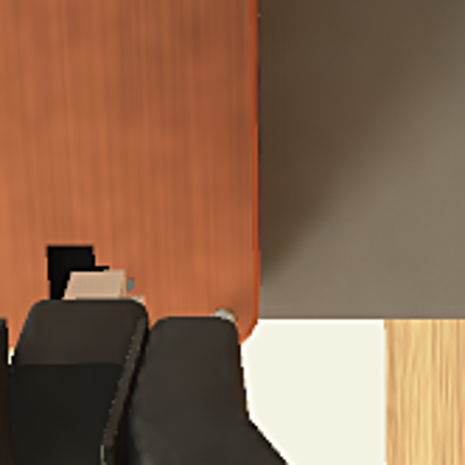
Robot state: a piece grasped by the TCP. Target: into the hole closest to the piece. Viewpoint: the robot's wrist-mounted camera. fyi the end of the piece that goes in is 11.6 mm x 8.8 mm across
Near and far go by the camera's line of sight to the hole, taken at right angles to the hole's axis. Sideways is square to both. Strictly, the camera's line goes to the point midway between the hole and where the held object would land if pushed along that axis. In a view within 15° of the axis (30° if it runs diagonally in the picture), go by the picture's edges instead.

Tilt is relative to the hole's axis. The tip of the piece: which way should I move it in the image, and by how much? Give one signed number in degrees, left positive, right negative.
-2°
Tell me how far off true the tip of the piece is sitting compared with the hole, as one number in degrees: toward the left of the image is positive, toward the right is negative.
2°
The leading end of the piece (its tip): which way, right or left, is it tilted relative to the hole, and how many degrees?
Left, 2°
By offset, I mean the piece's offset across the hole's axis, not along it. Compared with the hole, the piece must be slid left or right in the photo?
Left
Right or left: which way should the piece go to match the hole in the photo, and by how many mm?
Left, 5 mm
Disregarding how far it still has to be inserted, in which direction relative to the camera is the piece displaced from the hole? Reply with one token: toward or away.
toward
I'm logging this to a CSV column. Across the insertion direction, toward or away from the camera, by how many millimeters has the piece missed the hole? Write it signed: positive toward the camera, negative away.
12
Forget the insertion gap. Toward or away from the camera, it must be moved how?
Away from the camera
